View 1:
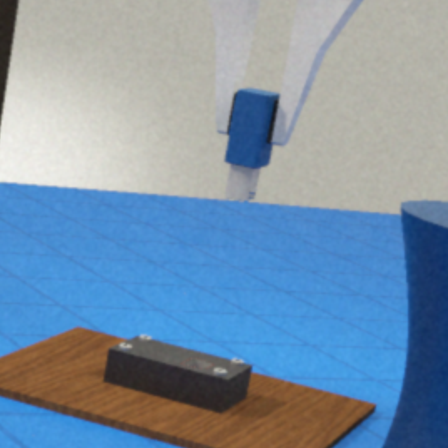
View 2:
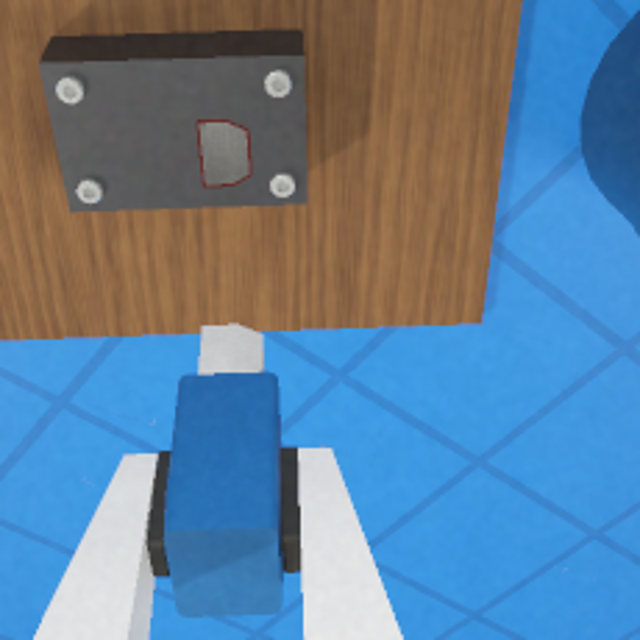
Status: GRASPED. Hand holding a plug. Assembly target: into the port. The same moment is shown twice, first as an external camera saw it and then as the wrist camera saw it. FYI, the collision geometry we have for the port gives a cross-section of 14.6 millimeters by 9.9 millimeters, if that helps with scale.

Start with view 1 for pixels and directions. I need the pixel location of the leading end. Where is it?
[240, 197]

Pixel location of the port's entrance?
[198, 363]

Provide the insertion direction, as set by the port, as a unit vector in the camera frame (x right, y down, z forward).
[-0.16, 0.93, 0.33]

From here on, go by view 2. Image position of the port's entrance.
[225, 154]

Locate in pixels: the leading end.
[235, 358]

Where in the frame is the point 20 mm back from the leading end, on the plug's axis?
[231, 446]

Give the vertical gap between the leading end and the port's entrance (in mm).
72

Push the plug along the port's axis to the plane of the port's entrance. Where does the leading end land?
[244, 152]

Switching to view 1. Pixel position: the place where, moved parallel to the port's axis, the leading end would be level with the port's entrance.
[207, 366]

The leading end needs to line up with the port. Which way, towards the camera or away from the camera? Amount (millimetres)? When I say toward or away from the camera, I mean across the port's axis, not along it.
1 mm away

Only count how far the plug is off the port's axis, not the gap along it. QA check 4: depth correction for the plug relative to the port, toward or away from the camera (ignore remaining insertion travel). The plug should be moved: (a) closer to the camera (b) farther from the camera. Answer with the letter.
b
